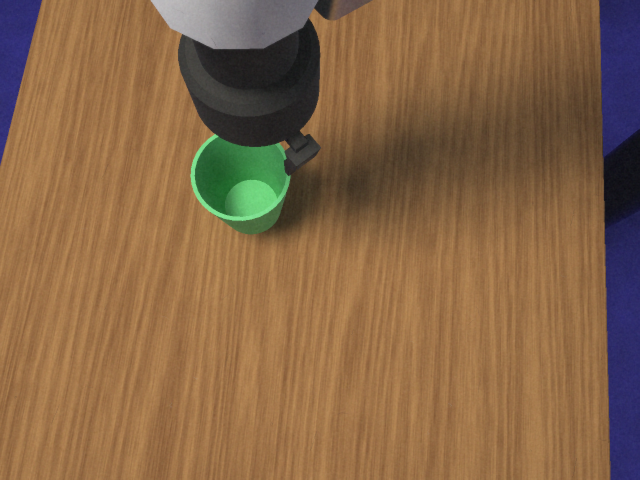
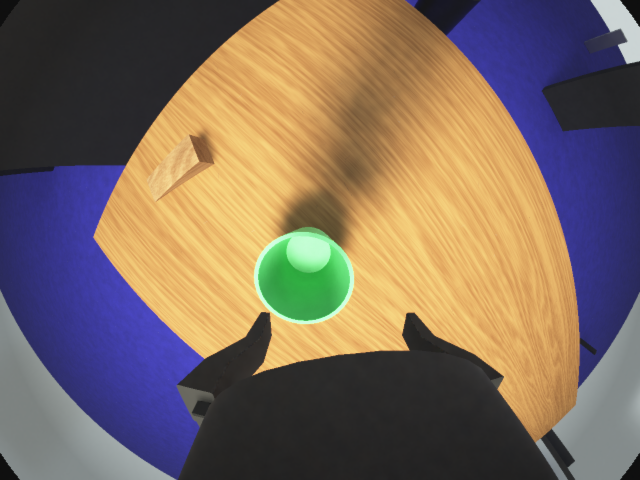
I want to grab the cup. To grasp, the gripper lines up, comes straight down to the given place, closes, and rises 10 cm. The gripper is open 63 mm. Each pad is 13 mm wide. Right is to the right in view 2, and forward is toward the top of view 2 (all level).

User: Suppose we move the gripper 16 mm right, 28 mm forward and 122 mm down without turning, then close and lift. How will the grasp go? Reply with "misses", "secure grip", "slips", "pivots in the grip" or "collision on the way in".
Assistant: collision on the way in

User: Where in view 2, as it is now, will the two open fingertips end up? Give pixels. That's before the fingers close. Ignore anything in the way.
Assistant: (312, 221) and (380, 223)

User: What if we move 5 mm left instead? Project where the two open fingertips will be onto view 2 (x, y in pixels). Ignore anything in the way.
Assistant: (259, 323) and (393, 325)

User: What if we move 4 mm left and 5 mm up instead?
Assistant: (261, 329) and (399, 330)
